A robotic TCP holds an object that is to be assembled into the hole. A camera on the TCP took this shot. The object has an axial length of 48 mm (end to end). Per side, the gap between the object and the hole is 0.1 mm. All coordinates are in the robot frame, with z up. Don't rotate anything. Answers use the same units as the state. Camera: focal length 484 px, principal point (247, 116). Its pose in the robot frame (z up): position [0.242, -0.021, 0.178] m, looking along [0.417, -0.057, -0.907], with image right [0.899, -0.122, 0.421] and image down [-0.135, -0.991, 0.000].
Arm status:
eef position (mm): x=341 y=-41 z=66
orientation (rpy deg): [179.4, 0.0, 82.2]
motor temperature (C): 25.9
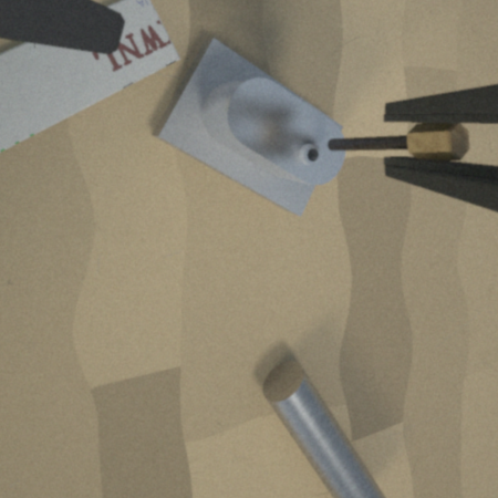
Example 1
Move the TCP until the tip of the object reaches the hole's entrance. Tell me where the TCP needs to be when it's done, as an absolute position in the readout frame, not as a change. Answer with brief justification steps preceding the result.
Now at x=341 y=-41 z=66
Move by x=-6 y=-3 z=-3
x: 341 - 6 = 335
y: -41 - 3 = -44
z: 66 - 3 = 63
=> x=335 y=-44 z=63
